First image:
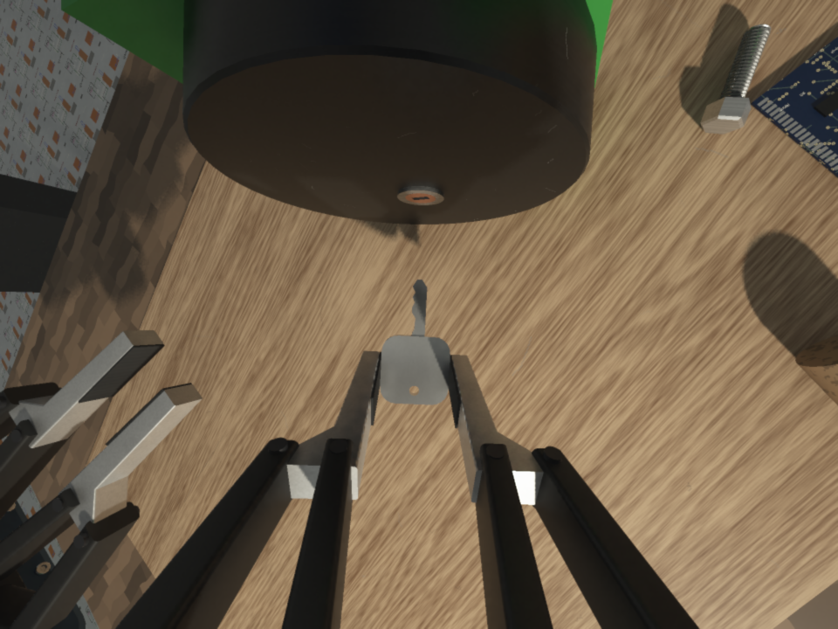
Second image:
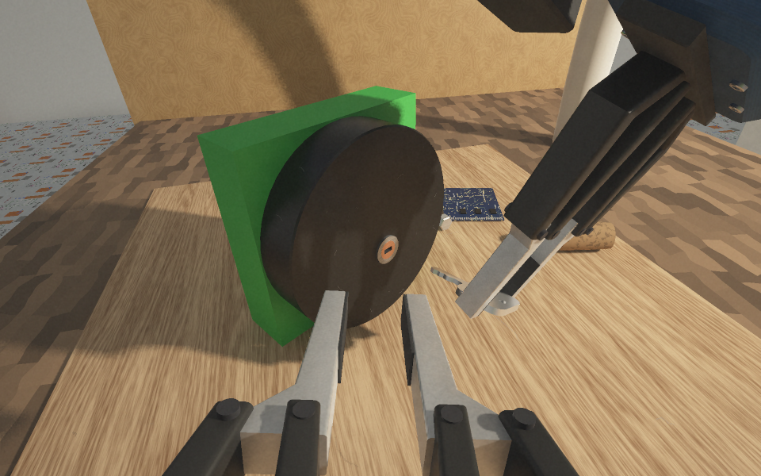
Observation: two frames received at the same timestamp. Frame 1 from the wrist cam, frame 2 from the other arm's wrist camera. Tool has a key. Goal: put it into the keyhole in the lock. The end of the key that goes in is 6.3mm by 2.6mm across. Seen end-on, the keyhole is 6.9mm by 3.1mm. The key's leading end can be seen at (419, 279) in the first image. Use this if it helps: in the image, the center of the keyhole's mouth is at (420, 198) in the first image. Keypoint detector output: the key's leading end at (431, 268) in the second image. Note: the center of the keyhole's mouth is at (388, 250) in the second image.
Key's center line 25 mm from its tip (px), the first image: (416, 341)
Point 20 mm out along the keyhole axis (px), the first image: (418, 248)
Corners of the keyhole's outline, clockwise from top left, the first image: (411, 197), (427, 196), (429, 198), (414, 200)
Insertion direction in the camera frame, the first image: [0.04, -1.00, -0.04]
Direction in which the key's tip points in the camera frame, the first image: [0.05, -1.00, -0.05]
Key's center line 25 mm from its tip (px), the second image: (468, 287)
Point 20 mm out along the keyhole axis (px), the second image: (412, 262)
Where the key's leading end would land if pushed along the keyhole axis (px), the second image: (389, 247)
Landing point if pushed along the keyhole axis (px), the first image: (423, 197)

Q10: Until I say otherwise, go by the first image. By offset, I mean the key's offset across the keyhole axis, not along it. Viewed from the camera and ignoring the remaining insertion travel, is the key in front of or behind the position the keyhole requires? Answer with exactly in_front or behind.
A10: in_front

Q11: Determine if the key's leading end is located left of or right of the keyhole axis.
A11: Right

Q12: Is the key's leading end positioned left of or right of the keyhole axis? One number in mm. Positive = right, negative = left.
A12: 1.1

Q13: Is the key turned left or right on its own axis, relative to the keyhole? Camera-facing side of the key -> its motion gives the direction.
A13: Right
